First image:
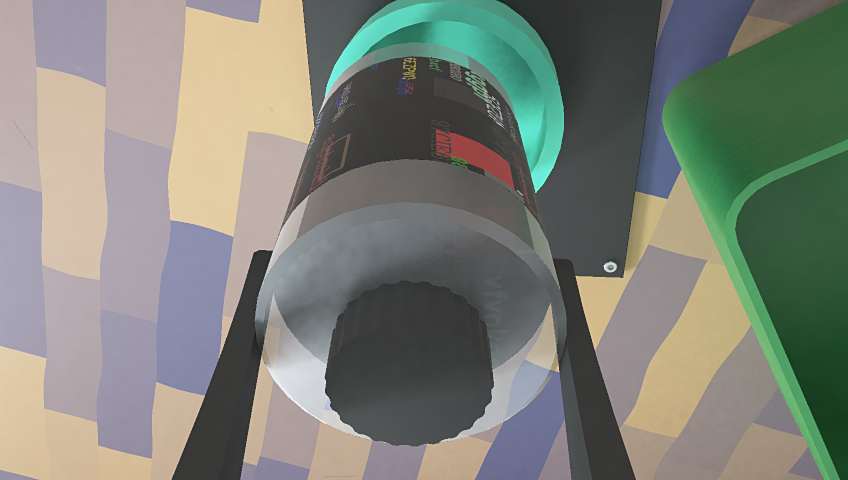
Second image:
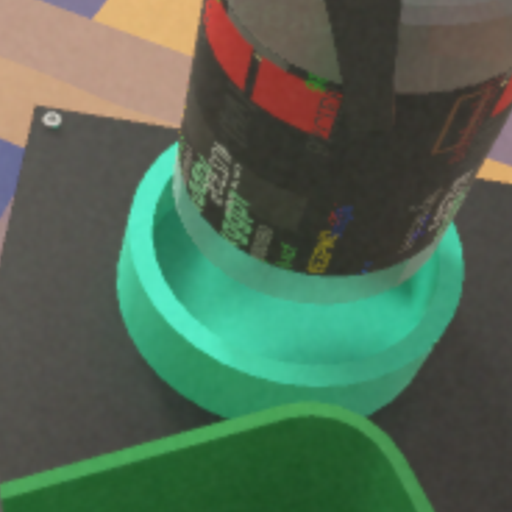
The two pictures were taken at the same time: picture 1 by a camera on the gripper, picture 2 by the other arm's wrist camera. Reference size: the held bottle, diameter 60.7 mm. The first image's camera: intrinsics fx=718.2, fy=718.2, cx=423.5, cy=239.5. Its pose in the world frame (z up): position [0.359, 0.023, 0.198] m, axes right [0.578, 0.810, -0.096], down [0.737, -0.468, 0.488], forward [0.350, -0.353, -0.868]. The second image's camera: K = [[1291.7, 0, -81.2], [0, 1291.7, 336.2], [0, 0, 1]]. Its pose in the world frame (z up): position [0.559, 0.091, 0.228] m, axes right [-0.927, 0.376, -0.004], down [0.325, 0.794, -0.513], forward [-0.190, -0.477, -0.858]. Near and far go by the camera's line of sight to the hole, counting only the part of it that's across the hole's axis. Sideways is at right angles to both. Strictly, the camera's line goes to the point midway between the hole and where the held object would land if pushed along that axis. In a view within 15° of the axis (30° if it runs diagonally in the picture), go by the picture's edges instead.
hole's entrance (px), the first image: [441, 126]
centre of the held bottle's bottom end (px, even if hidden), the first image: [417, 139]
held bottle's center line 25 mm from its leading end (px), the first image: [416, 177]
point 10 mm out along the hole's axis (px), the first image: [439, 138]
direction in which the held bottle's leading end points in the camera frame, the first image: [0.01, -0.54, 0.84]
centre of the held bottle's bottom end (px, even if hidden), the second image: [308, 190]
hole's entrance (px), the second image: [294, 241]
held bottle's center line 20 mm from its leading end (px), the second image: [326, 138]
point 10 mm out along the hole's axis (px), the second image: [305, 216]
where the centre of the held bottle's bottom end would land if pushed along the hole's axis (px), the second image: [296, 219]
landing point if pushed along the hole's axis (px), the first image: [421, 126]
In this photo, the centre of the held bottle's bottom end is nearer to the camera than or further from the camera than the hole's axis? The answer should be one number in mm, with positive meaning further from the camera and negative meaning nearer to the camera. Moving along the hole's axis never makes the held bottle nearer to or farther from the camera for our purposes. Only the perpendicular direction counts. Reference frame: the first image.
+2
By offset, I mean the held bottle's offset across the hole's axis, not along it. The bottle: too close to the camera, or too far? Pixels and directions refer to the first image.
Too far
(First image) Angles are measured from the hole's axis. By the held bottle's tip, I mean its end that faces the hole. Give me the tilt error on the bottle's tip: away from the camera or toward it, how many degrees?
Toward the camera, 2°
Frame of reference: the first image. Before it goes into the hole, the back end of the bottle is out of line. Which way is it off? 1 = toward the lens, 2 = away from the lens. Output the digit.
2
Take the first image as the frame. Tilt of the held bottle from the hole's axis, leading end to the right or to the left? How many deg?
left, 6°
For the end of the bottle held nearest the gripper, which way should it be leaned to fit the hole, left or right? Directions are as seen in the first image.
left
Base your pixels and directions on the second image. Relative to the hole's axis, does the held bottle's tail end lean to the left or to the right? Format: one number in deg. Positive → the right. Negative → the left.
-2
